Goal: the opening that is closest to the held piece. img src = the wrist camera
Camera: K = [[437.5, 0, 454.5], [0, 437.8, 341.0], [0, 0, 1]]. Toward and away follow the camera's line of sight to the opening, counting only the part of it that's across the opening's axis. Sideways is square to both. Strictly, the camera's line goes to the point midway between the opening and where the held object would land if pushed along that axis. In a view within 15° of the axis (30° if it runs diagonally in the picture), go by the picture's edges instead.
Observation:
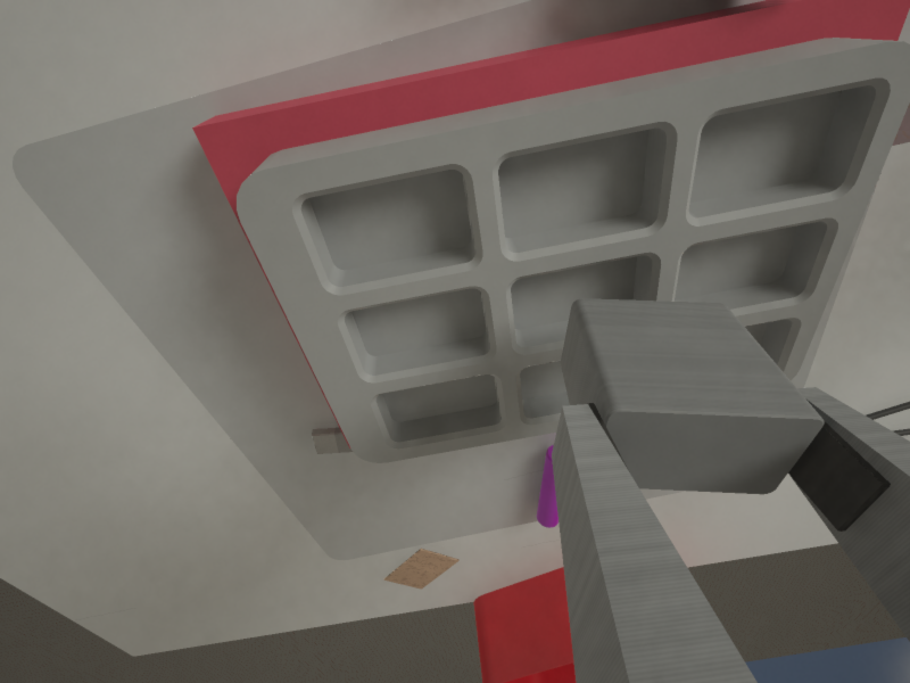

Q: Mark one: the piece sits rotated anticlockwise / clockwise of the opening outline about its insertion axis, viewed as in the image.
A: clockwise

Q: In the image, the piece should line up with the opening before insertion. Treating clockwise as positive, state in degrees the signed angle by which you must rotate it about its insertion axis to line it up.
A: -10°

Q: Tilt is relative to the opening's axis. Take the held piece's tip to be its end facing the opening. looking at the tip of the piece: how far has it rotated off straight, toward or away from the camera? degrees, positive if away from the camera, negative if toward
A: +5°

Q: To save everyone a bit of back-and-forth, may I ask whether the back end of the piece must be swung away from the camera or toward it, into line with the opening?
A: Away

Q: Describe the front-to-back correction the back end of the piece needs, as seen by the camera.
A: Leaning away from the camera

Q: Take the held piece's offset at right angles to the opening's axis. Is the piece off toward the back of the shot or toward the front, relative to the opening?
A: Toward the back

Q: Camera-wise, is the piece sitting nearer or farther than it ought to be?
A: farther

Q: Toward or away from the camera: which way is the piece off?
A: Away from the camera

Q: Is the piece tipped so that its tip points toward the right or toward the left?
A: Its tip points toward the right.

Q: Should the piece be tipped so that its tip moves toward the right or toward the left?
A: Its tip should move toward the left.

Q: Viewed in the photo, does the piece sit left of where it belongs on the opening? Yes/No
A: No

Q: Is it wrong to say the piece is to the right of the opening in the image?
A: No
